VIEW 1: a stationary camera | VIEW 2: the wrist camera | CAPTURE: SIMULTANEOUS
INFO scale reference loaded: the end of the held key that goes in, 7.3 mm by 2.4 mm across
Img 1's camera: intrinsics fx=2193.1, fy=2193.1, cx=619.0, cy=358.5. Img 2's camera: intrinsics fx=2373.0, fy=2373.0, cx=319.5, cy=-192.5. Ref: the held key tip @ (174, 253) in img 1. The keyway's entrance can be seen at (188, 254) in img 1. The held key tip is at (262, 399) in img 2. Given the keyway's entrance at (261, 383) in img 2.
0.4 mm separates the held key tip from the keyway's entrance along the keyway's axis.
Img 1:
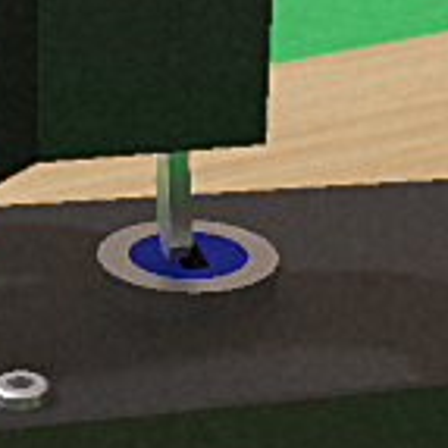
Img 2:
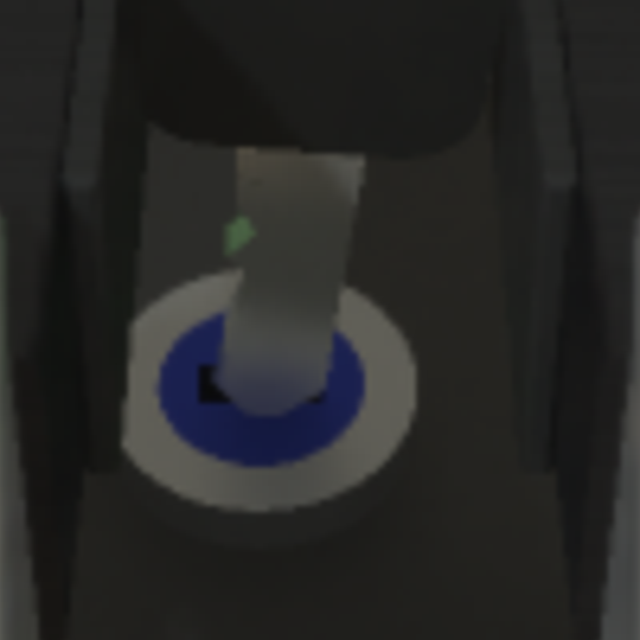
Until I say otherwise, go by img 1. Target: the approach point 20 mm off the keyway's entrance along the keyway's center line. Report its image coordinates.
(192, 86)
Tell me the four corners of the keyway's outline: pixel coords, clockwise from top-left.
(166, 241), (193, 239), (211, 268), (183, 270)
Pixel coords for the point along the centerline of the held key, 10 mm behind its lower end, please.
(171, 174)
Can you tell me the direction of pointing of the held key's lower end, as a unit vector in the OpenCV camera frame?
[-0.08, 0.83, 0.55]
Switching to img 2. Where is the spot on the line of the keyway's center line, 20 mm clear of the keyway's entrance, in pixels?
(256, 156)
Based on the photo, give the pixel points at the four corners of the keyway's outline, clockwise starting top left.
(199, 364), (323, 364), (324, 402), (198, 402)
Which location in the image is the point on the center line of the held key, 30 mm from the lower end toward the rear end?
(310, 72)
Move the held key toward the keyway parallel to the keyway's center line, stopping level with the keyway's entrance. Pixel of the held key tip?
(262, 403)
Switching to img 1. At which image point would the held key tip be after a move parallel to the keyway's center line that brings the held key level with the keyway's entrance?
(174, 256)
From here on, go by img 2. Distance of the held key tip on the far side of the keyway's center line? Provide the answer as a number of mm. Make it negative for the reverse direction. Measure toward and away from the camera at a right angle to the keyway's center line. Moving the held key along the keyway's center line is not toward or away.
-1.6
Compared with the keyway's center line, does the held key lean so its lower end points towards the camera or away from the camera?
away
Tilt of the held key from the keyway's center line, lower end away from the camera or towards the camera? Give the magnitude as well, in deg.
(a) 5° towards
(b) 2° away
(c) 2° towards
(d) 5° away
d
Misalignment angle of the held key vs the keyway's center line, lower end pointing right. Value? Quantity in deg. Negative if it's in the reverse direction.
-6
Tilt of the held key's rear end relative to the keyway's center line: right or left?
right
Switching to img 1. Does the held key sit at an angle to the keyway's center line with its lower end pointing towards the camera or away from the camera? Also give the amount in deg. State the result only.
away, 7°
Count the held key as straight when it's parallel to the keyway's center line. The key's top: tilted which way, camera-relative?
Toward the camera.
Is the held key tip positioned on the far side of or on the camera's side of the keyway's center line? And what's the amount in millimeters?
camera's side, 0.5 mm
